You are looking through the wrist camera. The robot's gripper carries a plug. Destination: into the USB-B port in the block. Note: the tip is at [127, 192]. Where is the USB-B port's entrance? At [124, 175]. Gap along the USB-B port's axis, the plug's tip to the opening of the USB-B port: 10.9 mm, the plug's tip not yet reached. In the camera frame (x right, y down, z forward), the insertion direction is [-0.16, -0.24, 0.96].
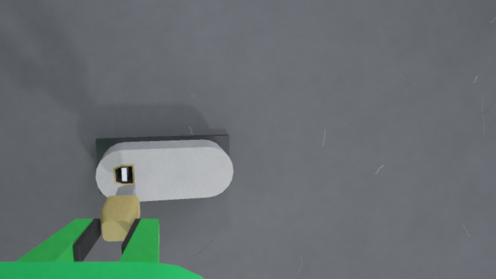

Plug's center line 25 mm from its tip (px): [118, 224]
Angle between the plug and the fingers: 9.5°
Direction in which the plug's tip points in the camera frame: [-0.10, -0.34, 0.94]
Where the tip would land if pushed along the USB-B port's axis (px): [129, 184]
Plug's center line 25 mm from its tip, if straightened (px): [122, 218]

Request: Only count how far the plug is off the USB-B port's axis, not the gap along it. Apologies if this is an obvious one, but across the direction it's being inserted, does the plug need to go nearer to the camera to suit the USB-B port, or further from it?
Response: nearer

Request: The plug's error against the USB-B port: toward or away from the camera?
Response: Away

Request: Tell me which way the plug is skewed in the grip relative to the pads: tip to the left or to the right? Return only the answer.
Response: Left

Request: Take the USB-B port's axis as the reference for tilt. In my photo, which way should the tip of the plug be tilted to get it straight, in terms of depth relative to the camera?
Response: Away from the camera

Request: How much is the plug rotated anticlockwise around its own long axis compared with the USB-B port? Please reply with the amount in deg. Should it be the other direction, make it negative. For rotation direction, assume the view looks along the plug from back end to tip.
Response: 0.0

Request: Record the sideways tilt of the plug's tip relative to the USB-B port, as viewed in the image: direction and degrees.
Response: Right, 2.0°

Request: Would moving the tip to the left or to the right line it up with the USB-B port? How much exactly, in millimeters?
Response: Left, 3 mm

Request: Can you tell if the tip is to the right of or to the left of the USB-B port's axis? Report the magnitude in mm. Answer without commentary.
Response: Right, 3 mm
